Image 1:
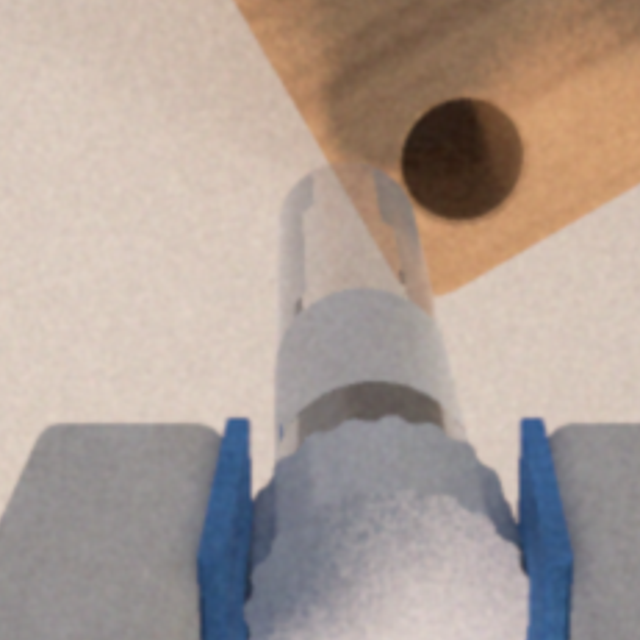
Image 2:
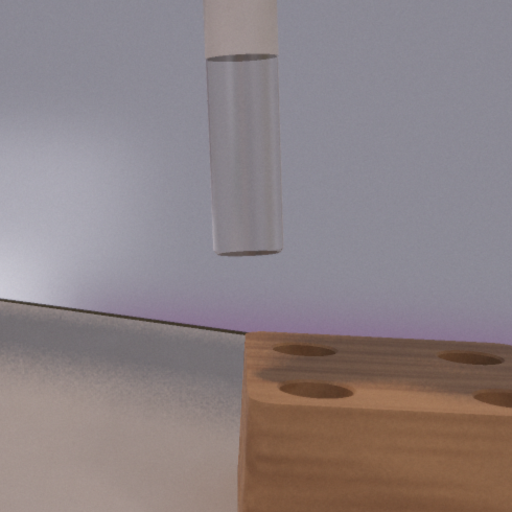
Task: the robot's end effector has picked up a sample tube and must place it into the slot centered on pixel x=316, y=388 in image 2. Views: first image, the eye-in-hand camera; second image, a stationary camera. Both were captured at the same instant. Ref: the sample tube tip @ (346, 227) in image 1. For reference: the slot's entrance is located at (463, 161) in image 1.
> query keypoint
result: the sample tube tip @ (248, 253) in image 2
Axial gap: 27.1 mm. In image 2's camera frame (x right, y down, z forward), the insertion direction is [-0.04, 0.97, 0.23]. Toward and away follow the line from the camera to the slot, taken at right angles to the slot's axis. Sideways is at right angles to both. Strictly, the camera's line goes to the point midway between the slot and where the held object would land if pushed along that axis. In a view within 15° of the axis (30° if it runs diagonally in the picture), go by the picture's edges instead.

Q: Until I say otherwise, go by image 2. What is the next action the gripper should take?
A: Tilt the sample tube's tail end 5° to the right, pivoting on its tip. Shift the sample tube 16.3 mm to the right and 8.3 mm toward the viewer. Then push it straight in.
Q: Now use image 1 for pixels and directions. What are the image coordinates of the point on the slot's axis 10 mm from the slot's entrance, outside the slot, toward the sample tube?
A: (479, 182)
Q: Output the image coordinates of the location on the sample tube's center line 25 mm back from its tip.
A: (355, 307)
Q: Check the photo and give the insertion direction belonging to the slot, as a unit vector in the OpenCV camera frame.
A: [-0.15, -0.38, 0.91]
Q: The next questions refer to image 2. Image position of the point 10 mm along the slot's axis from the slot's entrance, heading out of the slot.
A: (319, 342)
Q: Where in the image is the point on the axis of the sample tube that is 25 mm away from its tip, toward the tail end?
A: (244, 134)
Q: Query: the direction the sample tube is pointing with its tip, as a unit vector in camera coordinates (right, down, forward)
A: [0.04, 0.98, 0.20]
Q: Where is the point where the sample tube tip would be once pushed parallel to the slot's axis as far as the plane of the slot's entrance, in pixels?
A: (242, 375)
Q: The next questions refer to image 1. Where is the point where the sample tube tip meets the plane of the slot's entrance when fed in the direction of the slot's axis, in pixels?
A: (318, 163)
